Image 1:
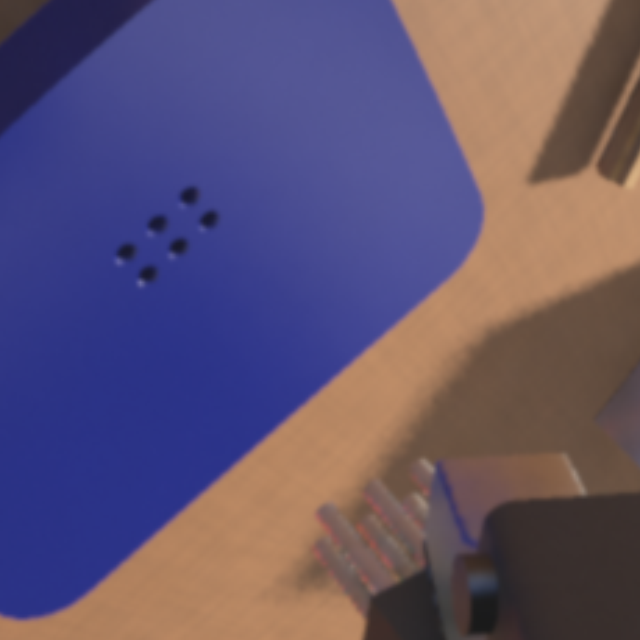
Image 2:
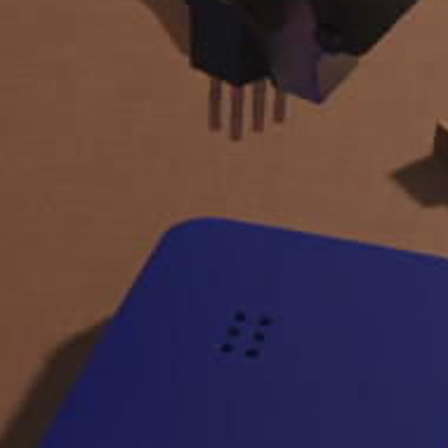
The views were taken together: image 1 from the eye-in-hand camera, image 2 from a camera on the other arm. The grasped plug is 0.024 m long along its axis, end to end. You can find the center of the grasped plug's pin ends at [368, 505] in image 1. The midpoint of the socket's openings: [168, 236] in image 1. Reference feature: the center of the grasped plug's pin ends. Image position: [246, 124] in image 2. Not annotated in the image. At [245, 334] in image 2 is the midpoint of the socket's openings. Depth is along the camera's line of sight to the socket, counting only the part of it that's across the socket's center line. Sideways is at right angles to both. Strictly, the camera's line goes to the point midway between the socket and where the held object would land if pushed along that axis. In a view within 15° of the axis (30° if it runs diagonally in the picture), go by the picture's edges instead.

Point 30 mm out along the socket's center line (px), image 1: [298, 384]
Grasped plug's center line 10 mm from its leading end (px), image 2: [249, 70]
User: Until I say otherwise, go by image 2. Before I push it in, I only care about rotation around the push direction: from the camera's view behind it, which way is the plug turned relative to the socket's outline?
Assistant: Clockwise
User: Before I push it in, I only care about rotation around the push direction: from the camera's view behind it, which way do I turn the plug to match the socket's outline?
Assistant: Counterclockwise
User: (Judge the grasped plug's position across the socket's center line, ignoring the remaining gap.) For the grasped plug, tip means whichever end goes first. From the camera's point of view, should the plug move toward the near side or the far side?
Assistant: Toward the far side.
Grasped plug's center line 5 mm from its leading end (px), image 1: [399, 543]
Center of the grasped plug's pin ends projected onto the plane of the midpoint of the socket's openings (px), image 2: [238, 340]
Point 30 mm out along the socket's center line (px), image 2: [251, 201]
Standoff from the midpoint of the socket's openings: 46.4 mm
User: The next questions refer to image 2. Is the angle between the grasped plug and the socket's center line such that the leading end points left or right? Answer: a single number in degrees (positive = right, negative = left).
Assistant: 0
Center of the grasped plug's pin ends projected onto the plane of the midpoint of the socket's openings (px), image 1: [150, 246]
